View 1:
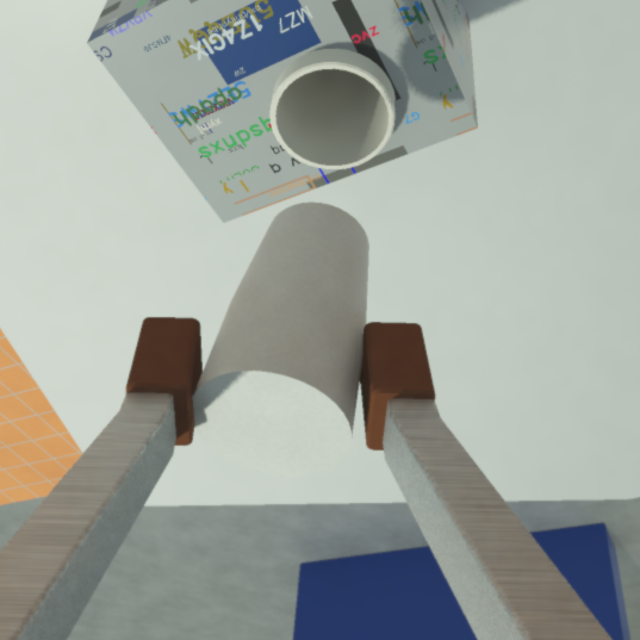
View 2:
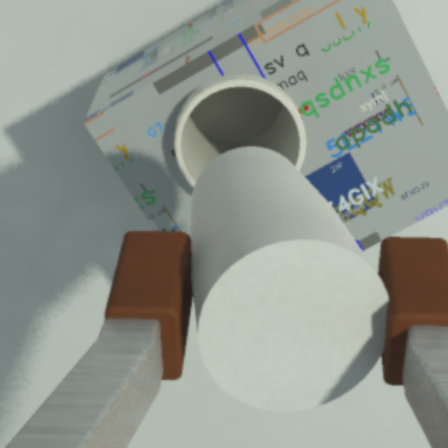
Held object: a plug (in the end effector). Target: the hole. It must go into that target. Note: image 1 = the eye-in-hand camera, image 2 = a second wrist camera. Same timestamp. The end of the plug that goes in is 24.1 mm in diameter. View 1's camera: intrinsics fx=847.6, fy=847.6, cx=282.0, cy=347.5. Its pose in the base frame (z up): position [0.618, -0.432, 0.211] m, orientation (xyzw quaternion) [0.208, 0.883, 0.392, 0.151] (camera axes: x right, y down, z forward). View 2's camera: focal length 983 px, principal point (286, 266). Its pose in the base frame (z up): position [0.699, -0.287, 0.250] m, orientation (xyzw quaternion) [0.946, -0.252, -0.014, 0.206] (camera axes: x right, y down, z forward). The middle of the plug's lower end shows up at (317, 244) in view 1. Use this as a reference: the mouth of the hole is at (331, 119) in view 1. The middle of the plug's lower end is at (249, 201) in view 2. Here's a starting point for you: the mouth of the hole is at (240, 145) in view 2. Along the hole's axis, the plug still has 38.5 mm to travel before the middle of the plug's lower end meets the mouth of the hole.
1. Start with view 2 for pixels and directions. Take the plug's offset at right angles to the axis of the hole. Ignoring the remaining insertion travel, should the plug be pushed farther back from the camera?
Yes.
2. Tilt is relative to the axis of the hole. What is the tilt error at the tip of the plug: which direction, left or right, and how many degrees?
Left, 5.1°
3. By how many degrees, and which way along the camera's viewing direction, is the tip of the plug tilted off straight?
3.1° toward the camera
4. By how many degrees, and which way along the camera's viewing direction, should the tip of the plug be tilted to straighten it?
3.1° away from the camera
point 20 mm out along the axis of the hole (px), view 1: (325, 177)
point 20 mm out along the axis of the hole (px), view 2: (244, 175)
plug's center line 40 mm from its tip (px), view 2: (289, 312)
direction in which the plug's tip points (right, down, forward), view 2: [-0.17, -0.43, 0.89]
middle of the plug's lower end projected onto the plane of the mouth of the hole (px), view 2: (241, 138)
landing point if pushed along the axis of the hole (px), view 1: (331, 125)
